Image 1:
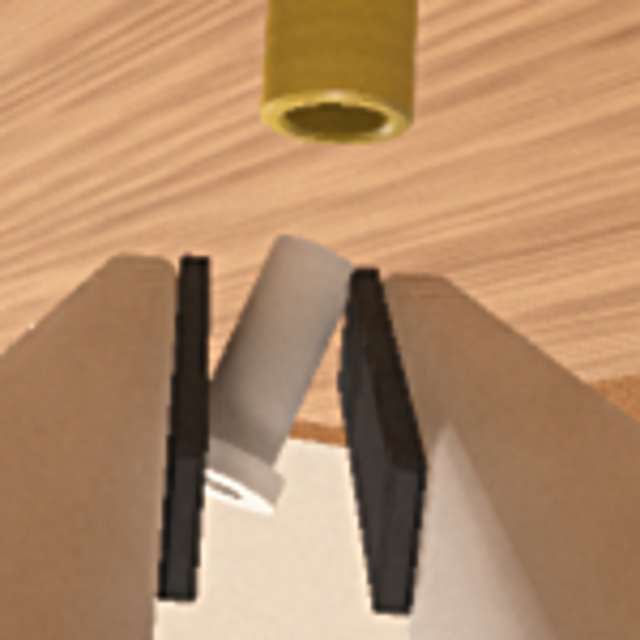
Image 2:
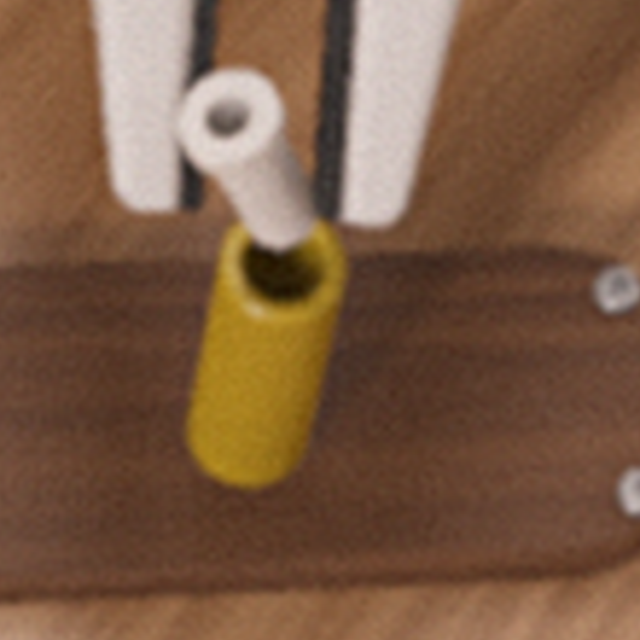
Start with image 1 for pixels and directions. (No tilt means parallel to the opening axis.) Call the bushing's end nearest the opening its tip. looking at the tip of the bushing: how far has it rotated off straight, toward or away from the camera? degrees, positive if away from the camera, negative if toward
+4°

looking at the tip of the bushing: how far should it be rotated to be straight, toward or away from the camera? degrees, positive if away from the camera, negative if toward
-4°

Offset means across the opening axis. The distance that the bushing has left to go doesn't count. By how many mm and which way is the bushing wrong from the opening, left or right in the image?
1 mm left

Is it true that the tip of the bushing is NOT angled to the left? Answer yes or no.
yes
